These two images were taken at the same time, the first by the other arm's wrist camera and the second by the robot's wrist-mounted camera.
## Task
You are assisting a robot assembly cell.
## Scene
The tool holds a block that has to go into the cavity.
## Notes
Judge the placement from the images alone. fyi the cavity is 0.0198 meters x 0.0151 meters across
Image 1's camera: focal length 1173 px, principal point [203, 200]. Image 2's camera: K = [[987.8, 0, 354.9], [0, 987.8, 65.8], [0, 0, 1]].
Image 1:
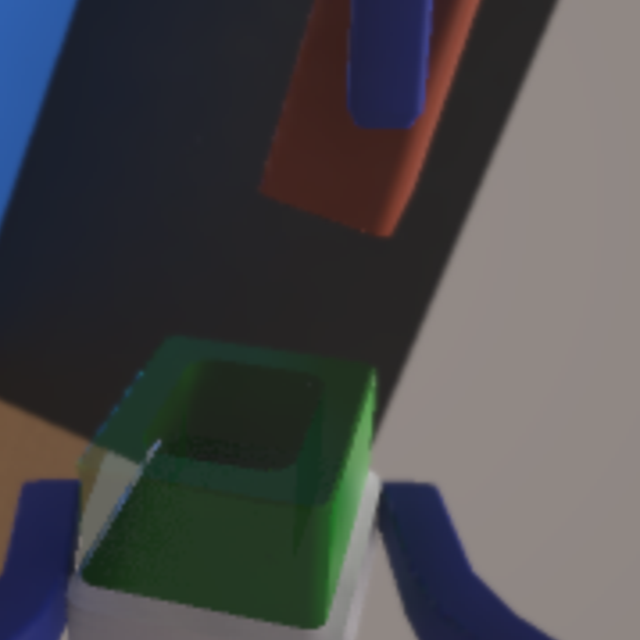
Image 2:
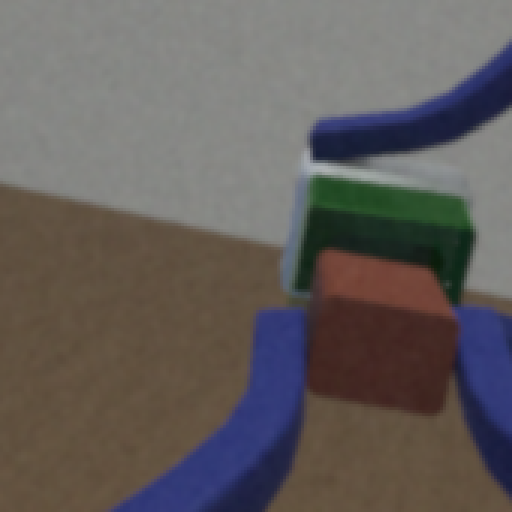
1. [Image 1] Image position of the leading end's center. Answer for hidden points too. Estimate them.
[339, 189]

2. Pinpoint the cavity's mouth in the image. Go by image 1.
[237, 410]

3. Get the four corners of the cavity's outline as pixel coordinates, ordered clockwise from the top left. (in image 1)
[193, 356], [329, 375], [290, 475], [134, 449]

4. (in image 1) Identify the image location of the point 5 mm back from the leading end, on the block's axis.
[354, 141]

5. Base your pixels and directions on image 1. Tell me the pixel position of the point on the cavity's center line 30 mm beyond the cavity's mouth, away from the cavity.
[244, 123]

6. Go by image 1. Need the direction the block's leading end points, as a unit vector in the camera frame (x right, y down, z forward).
[-0.25, 0.90, 0.37]

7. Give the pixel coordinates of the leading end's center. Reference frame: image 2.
[369, 301]

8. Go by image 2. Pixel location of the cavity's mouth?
[381, 279]

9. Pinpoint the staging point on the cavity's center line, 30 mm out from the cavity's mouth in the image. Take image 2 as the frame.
[395, 384]

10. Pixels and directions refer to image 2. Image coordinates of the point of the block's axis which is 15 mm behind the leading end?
[378, 334]

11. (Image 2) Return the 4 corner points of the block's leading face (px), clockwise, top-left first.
[319, 247], [436, 270], [418, 354], [302, 332]

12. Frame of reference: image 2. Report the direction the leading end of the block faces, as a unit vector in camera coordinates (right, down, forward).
[-0.06, -0.05, 1.00]

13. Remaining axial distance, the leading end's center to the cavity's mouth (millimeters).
22.9 mm

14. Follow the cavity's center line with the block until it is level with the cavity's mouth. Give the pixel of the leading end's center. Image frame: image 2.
[362, 231]

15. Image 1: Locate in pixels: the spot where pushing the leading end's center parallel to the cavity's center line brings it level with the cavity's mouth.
[328, 399]

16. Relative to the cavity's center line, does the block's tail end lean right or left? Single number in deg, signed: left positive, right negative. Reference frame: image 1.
-14

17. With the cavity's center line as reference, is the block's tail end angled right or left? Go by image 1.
Right

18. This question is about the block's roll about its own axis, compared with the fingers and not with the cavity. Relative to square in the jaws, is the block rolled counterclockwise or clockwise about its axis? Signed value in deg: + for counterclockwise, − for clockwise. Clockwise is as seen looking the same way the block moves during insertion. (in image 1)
-12

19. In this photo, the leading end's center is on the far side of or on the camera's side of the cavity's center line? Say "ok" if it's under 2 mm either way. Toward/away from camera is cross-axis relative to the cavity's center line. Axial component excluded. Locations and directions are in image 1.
Far side

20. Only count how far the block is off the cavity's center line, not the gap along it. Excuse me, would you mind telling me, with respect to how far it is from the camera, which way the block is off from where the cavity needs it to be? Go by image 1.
Too far from the camera

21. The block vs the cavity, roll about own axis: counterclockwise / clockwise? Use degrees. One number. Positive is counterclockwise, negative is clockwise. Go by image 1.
-2

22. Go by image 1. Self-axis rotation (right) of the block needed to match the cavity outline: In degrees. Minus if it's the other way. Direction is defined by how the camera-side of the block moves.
2
